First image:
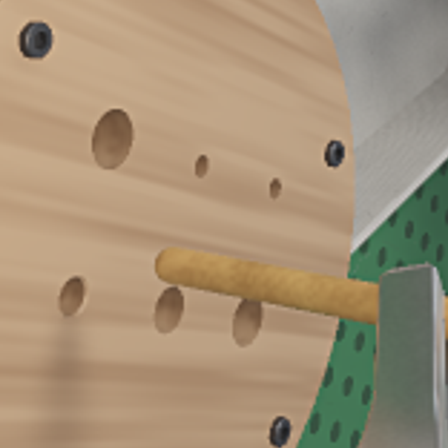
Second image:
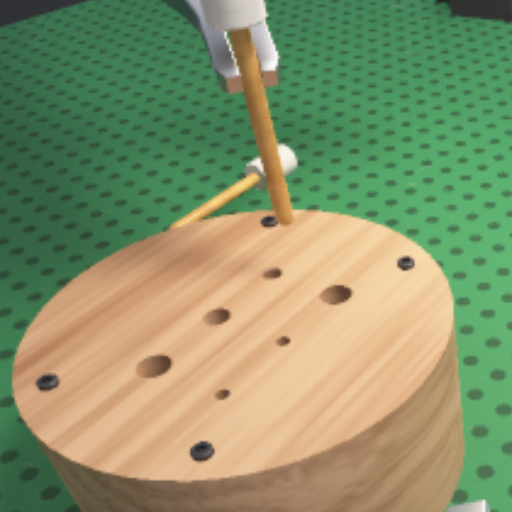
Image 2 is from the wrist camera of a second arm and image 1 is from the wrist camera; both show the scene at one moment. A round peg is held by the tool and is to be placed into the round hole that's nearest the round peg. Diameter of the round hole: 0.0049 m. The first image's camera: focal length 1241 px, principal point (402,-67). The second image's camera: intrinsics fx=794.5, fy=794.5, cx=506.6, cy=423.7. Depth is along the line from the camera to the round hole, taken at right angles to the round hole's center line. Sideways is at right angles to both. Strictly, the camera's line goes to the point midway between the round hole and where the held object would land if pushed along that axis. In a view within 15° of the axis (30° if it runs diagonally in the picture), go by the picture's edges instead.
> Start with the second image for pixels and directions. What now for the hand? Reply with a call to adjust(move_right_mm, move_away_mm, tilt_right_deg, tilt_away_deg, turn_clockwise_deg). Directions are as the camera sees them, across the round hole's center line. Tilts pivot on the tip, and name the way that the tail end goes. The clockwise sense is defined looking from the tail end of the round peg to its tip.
adjust(-6.6, 2.6, 0, 0, 0)
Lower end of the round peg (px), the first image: (158,262)
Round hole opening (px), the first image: (73,297)
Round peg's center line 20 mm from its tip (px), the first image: (290,288)
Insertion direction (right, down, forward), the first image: [-0.88, -0.03, 0.48]
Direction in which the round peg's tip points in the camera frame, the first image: [-0.88, -0.03, 0.48]
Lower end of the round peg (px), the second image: (286,224)
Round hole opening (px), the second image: (271,273)
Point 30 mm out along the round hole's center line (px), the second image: (243,169)
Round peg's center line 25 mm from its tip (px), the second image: (263,129)
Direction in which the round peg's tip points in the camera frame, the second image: [0.02, 0.70, 0.71]
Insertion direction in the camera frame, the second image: [0.02, 0.70, 0.71]
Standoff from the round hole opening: 0.015 m
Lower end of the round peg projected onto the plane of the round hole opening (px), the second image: (298,273)
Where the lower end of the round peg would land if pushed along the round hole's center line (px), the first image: (70,245)

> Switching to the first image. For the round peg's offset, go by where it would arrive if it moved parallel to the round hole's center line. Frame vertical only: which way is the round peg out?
Toward the top
